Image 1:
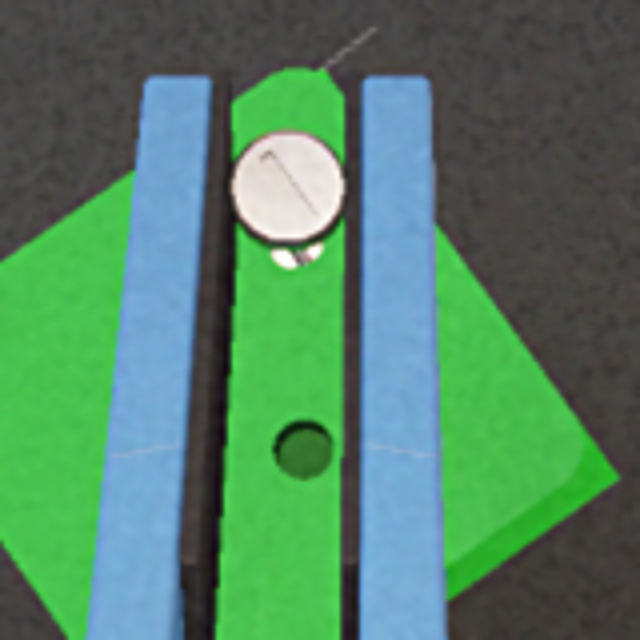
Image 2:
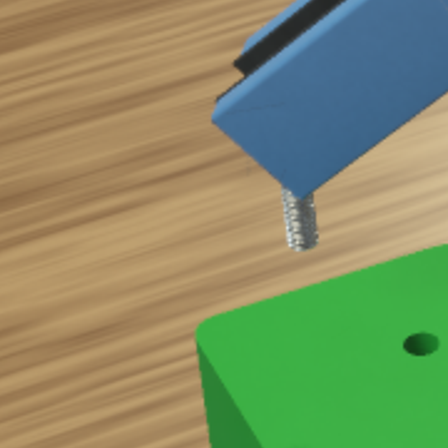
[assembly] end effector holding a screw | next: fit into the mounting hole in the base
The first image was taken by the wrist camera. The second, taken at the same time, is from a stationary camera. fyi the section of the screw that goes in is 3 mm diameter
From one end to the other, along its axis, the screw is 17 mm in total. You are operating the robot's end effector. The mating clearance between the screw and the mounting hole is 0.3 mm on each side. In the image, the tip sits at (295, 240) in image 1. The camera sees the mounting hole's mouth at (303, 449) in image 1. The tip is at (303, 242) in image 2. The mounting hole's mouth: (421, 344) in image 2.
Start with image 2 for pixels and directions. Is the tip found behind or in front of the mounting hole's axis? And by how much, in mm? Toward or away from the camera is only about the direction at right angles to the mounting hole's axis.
Behind, 3 mm

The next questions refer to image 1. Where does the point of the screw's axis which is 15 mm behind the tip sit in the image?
(289, 195)

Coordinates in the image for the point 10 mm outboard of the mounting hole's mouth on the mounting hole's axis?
(299, 438)

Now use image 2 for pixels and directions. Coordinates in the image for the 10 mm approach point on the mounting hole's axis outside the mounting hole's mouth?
(415, 261)

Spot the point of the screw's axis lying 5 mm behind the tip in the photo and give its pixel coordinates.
(298, 199)

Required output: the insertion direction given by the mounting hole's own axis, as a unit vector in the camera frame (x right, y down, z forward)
[0.03, 0.82, 0.58]

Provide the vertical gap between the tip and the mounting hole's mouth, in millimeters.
11 mm

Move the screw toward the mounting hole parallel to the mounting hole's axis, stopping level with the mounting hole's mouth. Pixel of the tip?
(313, 337)

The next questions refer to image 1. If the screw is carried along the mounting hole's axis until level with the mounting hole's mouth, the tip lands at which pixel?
(300, 267)
